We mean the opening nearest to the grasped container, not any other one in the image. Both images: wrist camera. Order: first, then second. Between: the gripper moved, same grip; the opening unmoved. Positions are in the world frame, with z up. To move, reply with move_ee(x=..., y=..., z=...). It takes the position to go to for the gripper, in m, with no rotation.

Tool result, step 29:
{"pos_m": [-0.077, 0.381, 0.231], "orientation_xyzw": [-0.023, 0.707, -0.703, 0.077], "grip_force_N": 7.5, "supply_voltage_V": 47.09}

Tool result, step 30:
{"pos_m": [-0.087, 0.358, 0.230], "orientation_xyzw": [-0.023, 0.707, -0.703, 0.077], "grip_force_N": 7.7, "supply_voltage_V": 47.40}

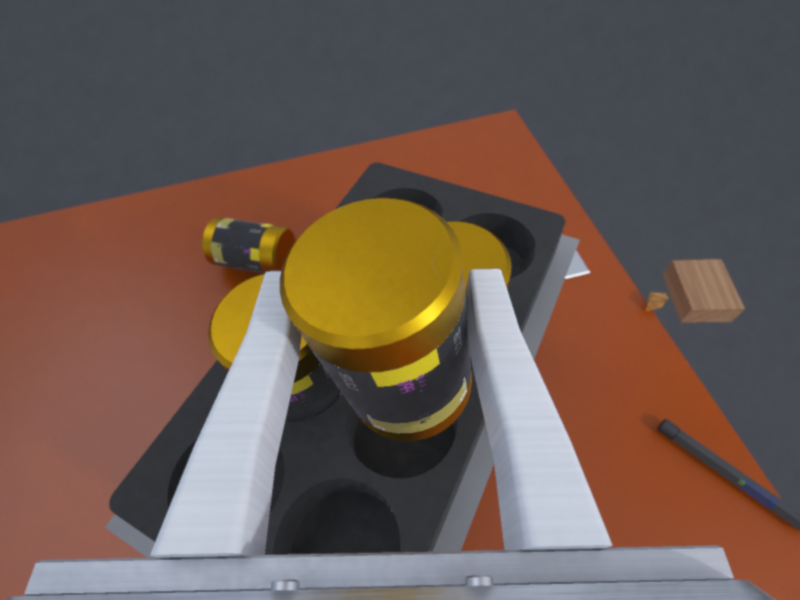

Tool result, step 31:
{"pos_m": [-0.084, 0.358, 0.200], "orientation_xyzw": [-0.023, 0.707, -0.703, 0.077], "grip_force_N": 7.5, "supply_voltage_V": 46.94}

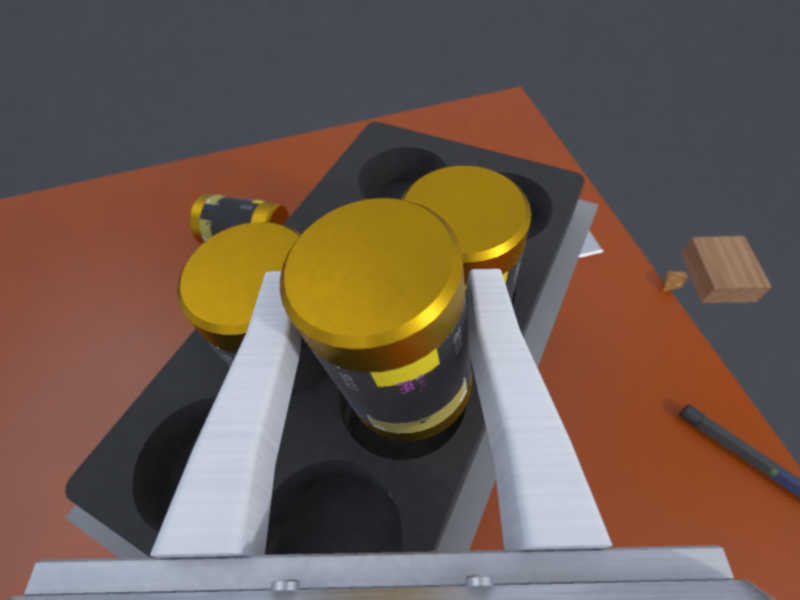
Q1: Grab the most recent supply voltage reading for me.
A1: 46.94 V

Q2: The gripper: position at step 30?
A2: [-0.087, 0.358, 0.230]

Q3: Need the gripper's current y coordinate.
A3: 0.358 m
